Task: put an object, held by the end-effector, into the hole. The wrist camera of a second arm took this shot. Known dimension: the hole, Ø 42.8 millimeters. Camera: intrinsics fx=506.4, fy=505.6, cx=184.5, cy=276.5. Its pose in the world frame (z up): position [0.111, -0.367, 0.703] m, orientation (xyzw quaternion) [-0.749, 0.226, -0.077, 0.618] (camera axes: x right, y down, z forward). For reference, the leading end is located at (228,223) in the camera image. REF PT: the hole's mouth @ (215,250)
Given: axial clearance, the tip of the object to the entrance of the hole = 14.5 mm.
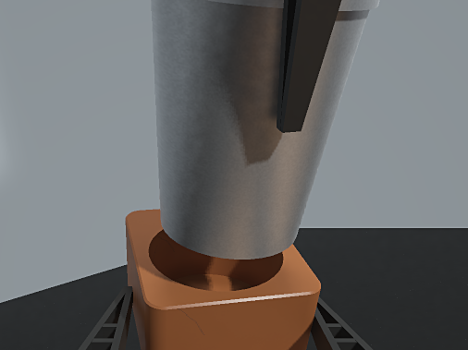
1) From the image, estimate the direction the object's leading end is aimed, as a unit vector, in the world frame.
[-0.04, 0.42, -0.91]
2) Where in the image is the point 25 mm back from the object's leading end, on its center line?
(239,138)
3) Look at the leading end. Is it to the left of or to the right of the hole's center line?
Right
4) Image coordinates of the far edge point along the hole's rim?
(219,218)
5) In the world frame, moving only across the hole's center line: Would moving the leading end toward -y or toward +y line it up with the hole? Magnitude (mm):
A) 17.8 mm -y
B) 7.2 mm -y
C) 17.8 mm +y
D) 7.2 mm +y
D
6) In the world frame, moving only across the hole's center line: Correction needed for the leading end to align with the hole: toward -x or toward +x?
+x
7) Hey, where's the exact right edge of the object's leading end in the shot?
(296,230)
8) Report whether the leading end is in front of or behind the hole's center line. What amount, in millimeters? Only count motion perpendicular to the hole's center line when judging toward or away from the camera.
In front, 7.4 mm
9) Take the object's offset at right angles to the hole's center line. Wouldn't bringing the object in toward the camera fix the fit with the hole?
No
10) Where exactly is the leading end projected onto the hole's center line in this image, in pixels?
(219,210)
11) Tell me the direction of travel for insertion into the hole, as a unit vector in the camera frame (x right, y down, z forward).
[-0.03, 0.81, 0.58]
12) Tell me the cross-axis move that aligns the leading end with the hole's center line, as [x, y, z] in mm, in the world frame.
[1.5, 7.2, 3.3]
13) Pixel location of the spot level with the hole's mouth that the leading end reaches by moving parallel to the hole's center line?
(224,264)
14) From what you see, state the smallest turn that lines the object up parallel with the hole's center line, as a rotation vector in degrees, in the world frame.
[0, -2, -1]
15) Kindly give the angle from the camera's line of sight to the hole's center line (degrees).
58°
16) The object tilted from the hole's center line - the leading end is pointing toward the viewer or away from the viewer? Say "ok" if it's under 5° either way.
ok
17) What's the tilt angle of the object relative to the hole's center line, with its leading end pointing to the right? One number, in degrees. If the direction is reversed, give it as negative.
-2
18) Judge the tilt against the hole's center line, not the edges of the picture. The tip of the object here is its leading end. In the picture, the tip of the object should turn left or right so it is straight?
right
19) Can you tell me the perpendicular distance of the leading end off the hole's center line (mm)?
8.0 mm
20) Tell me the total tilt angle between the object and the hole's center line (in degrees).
2°
